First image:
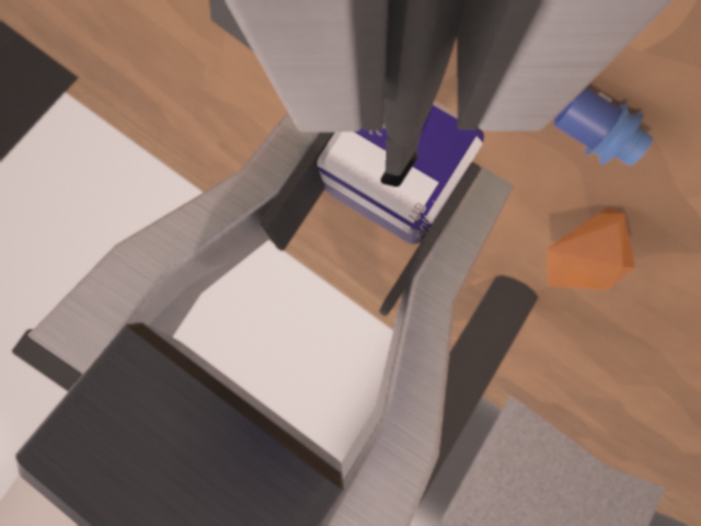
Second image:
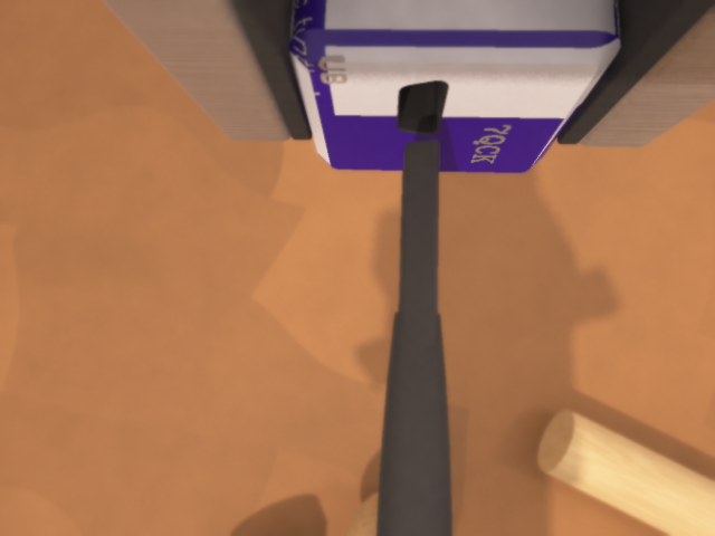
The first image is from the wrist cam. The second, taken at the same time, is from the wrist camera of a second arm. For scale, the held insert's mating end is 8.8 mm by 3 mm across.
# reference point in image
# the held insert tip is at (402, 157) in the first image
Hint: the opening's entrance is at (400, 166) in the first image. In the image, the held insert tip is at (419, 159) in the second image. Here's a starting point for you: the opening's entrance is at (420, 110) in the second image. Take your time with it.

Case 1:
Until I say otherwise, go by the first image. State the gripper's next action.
It's lined up and straight, so guide it straight in.
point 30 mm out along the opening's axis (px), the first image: (410, 102)
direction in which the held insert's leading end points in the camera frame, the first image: [0.05, 0.09, 0.99]
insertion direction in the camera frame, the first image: [0.05, 0.10, 0.99]
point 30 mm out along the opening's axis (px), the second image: (414, 431)
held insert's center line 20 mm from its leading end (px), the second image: (414, 372)
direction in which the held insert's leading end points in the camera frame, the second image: [0.04, -0.98, 0.19]
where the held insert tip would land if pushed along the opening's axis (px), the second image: (420, 111)
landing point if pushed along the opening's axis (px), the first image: (401, 165)

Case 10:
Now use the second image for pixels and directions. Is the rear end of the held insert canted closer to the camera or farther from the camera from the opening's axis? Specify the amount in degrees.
0 degrees
